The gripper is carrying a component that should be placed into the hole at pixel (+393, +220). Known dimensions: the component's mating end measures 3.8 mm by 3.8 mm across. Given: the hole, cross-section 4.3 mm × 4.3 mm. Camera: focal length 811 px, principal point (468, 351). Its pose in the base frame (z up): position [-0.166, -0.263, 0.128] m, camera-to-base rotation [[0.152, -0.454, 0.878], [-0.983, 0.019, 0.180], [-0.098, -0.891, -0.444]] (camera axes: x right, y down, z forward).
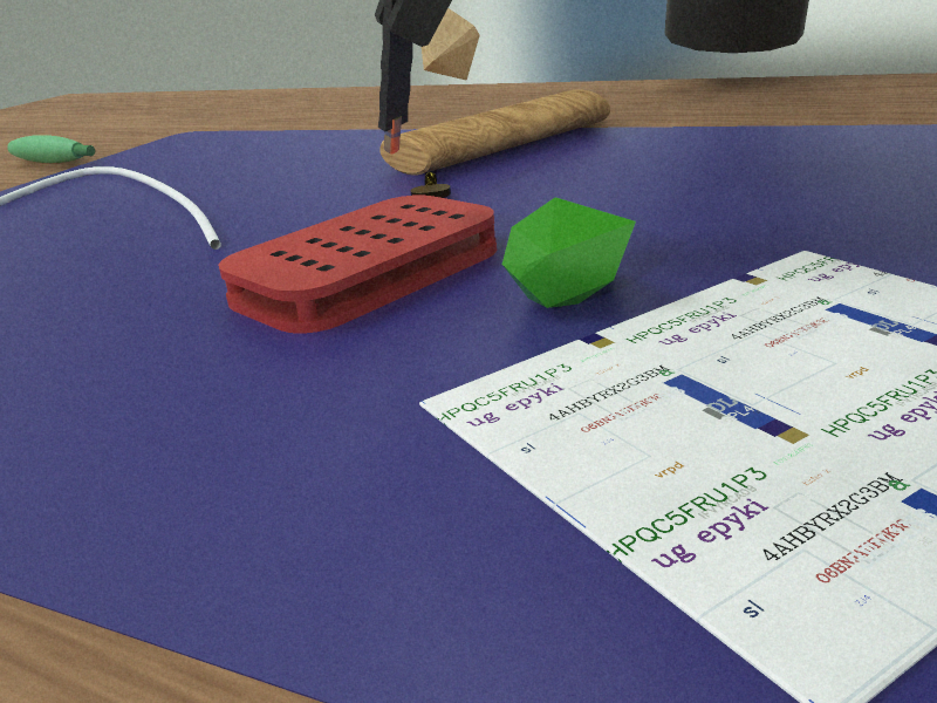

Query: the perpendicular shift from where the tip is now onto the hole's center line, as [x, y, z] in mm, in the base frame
[-2.4, 1.8, 0.0]
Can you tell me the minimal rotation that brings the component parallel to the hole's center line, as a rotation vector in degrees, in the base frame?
[-16, 19, 0]
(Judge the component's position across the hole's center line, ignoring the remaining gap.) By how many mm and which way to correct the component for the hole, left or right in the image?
2 mm left
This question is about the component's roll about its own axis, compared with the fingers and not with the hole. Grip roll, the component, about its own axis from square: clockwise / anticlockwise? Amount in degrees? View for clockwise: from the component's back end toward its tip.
Unclear from this view: probably between 16 degrees anticlockwise and 60 degrees anticlockwise. I'd look again from closer, or from another side.
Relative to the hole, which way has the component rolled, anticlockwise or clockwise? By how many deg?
Can't tell exactly from this view: somewhere between 25 degrees clockwise and 19 degrees anticlockwise. I'd look again from closer, or from another side.
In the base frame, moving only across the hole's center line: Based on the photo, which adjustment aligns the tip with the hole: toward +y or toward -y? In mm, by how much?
+y, 2 mm
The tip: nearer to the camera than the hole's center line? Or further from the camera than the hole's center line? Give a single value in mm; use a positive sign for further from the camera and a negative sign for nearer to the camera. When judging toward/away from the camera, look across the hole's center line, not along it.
2
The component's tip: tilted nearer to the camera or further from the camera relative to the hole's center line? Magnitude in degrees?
further, 23 degrees
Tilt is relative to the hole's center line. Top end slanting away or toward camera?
toward
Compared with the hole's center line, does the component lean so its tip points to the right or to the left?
left
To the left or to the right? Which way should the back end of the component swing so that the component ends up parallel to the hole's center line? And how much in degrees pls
left, 10 degrees
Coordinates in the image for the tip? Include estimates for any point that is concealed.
(391, 150)
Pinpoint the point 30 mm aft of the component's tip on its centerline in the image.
(396, 59)
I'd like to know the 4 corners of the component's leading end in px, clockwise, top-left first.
(384, 150), (391, 146), (398, 151), (391, 154)
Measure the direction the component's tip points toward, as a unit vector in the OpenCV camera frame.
[-0.12, 0.67, 0.73]
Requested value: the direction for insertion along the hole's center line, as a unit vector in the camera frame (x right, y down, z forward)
[0.10, 0.89, 0.44]
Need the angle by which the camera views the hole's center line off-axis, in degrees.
73 degrees
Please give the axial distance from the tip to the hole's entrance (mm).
21 mm
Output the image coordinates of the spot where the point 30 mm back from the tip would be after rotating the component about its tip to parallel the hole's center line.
(376, 47)
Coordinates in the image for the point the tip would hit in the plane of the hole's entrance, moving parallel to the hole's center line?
(400, 218)
